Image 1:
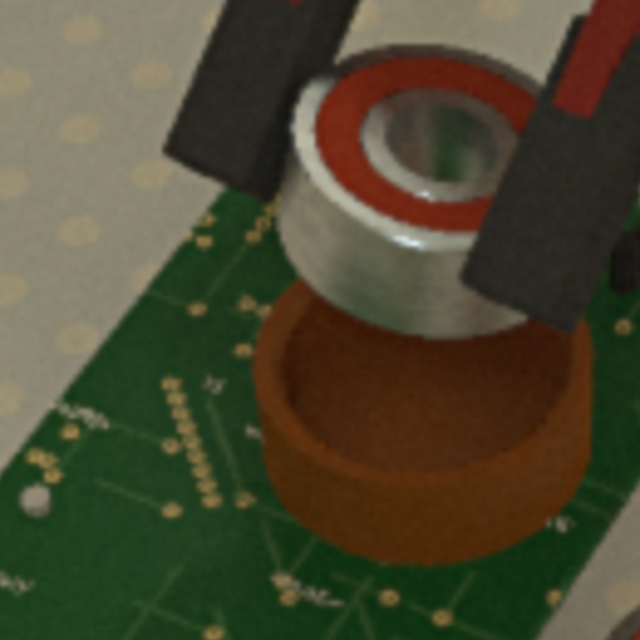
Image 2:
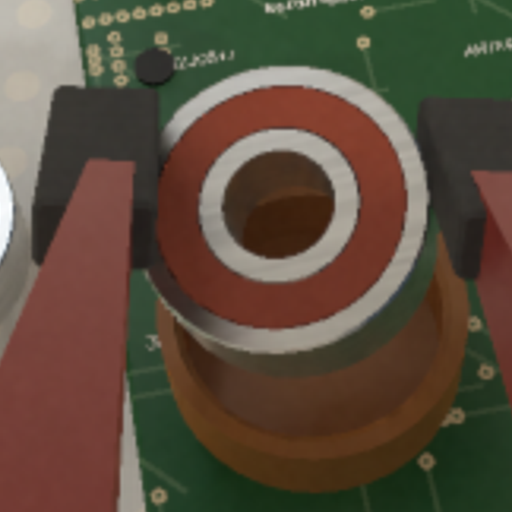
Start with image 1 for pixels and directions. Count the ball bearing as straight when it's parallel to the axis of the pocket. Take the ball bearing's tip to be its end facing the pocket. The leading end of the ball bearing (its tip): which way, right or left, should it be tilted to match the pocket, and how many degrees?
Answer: Right, 11°
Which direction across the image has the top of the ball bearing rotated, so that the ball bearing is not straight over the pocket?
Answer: Right
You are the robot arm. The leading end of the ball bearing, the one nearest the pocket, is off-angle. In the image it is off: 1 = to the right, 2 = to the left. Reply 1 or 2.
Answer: 2
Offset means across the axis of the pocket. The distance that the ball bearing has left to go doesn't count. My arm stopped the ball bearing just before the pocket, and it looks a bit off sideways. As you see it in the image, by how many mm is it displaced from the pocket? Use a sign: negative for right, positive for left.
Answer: -1.0 mm
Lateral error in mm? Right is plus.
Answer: 1.0 mm
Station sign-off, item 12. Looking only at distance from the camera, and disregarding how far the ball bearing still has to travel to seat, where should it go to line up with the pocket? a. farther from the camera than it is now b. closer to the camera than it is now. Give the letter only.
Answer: a
